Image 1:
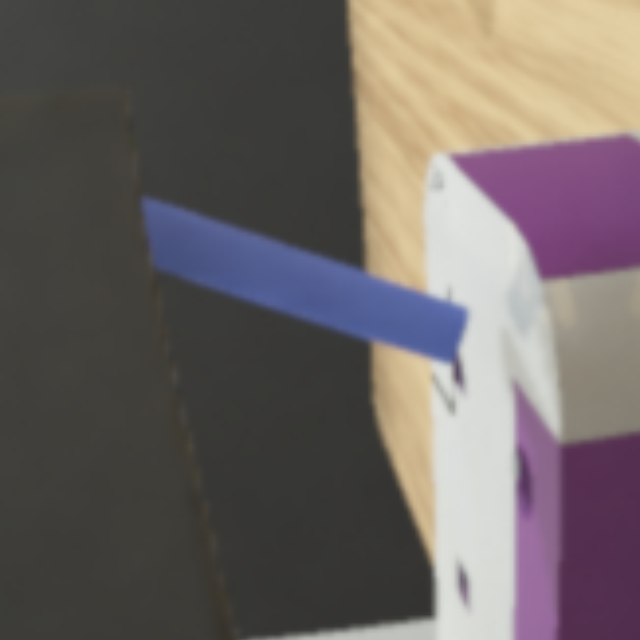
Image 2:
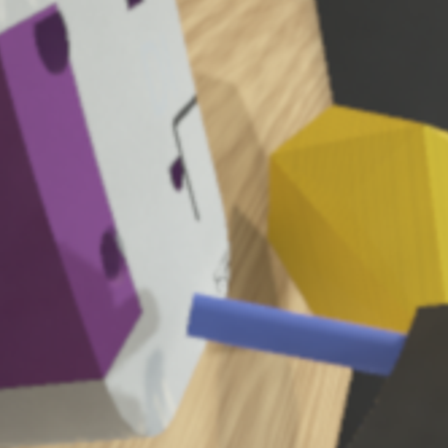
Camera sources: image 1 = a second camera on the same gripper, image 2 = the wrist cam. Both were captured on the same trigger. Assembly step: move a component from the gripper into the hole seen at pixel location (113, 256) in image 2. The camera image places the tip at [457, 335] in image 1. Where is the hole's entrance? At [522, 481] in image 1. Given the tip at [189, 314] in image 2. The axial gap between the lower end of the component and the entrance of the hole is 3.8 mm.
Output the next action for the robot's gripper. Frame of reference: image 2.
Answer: Swing the component's rear end 19° up in the image and 17° closer to the camera, pivoting on its tip. Move the component 7.3 mm up in the image and 10.5 mm closer to the camera. Then push it straight in.
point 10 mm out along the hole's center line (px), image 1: [403, 498]
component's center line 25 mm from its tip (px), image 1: [171, 239]
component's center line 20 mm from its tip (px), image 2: [360, 348]
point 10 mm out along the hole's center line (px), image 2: [201, 244]
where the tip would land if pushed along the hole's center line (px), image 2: [159, 317]
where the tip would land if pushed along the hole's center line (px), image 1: [501, 330]
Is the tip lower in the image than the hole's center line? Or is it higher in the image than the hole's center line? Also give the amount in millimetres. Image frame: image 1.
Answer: higher, 12.7 mm
